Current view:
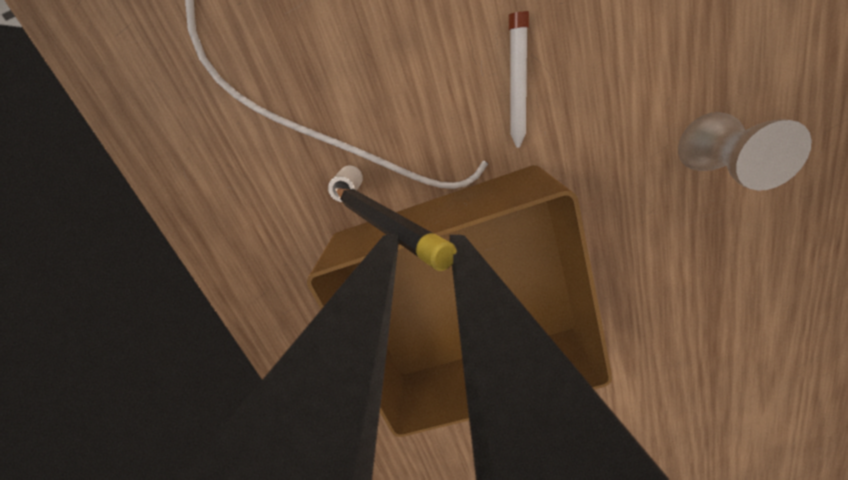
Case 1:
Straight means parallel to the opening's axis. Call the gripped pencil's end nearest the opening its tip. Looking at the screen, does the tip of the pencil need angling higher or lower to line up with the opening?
Higher
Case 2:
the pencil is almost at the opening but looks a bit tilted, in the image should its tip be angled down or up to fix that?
its tip should be angled up.
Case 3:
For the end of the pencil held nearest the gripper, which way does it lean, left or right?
right
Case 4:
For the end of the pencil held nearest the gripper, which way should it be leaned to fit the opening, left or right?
left
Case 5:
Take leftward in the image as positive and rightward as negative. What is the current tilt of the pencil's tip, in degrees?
31°
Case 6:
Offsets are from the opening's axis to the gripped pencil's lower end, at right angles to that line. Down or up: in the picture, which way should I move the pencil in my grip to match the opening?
down
